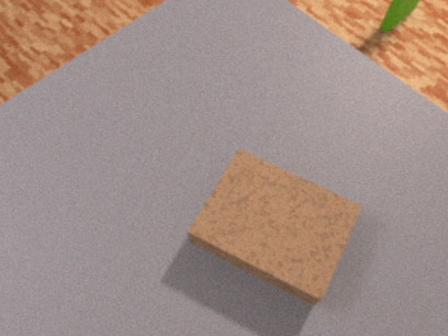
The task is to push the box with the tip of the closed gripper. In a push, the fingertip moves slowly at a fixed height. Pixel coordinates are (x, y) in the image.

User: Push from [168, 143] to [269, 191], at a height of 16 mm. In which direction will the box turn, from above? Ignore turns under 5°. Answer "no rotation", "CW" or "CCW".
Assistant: CW

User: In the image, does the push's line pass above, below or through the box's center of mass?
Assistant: Above it

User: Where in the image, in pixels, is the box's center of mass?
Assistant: [274, 224]

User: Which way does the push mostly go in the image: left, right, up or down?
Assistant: right
